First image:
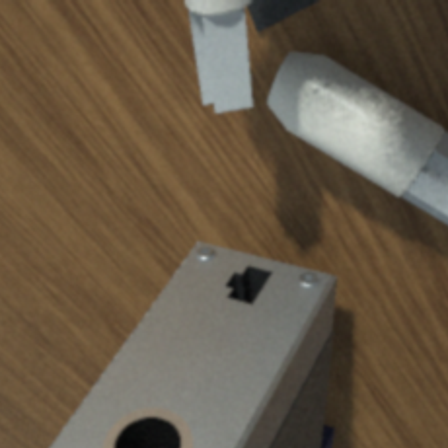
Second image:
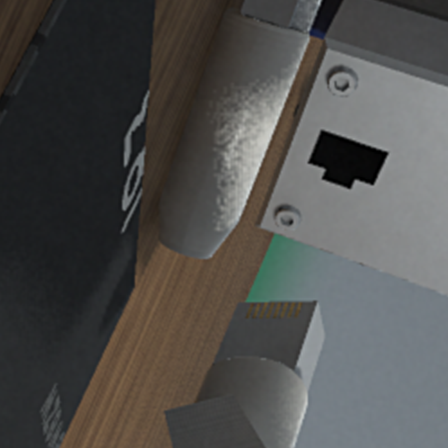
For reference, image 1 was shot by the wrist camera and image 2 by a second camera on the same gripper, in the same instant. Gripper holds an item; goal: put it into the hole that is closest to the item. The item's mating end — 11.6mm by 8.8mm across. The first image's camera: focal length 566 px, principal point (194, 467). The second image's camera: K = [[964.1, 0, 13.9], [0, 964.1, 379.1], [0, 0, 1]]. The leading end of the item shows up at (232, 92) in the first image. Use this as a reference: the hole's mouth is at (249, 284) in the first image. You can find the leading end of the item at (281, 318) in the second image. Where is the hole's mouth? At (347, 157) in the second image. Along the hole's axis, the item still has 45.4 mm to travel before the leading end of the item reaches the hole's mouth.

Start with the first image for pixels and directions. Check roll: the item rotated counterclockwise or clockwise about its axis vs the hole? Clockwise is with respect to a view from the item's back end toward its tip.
Counterclockwise
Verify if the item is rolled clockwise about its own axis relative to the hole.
No
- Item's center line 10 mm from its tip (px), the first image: (226, 30)
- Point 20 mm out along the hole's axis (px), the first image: (245, 215)
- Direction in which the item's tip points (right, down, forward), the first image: [0.17, 0.48, 0.86]
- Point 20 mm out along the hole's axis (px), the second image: (322, 219)
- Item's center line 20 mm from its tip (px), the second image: (247, 413)
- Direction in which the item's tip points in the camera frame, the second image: [0.40, -0.67, 0.62]
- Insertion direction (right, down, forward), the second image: [0.42, -0.65, 0.63]
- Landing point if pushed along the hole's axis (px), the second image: (345, 162)
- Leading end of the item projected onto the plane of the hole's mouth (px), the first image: (246, 283)
